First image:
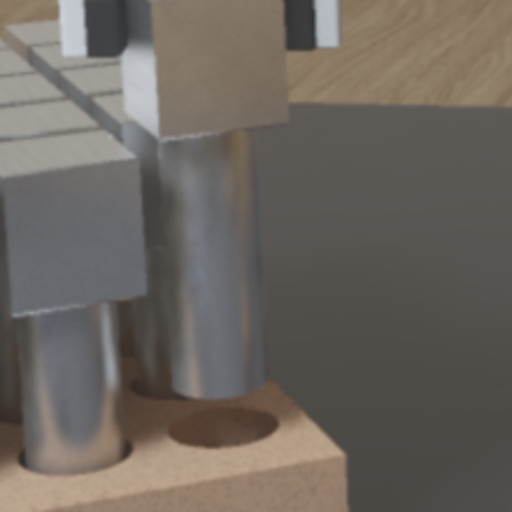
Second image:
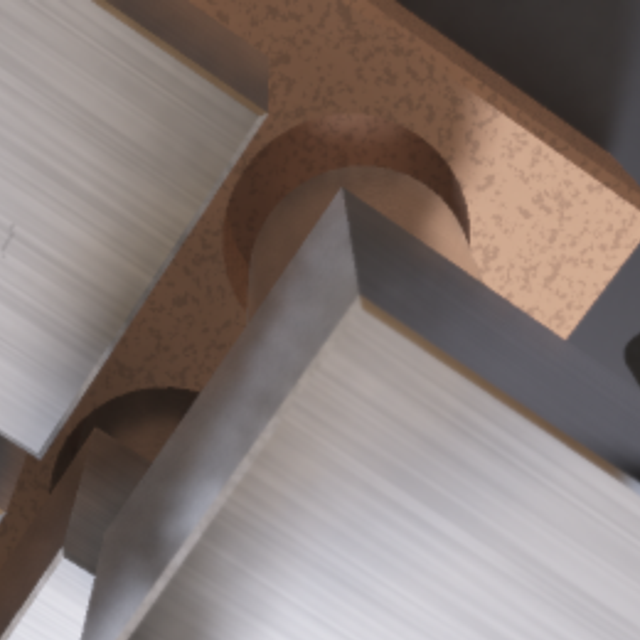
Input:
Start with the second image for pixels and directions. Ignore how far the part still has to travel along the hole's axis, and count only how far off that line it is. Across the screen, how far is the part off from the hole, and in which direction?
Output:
1.1 mm to the right
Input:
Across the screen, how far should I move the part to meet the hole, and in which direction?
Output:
1.1 mm to the left
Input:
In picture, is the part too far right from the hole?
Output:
Yes
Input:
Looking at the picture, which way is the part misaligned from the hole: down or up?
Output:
Down
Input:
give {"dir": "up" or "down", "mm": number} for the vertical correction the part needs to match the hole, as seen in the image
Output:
{"dir": "up", "mm": 1.4}
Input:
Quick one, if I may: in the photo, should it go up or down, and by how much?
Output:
Up, 1.4 mm
